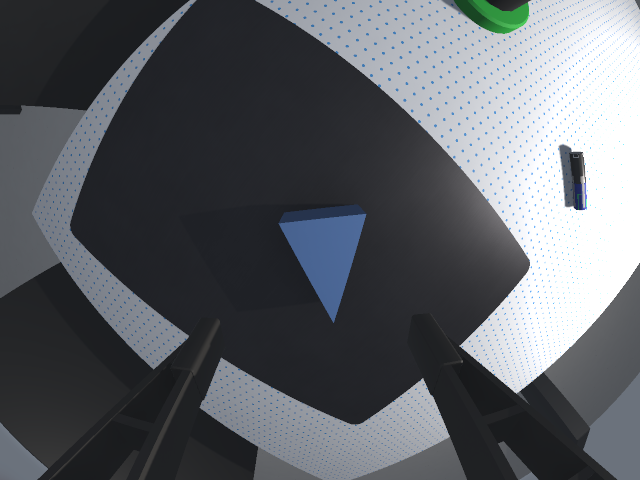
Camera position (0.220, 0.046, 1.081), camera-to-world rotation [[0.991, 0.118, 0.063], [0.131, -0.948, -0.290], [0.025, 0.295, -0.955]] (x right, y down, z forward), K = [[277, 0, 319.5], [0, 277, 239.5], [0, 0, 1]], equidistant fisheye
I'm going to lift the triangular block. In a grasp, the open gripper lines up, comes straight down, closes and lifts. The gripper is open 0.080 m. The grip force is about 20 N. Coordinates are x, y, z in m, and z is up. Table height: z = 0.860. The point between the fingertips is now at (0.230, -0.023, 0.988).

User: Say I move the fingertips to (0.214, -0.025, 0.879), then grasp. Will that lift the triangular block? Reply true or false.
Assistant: false

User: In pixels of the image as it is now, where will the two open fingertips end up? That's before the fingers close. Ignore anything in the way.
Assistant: (244, 250) and (345, 248)
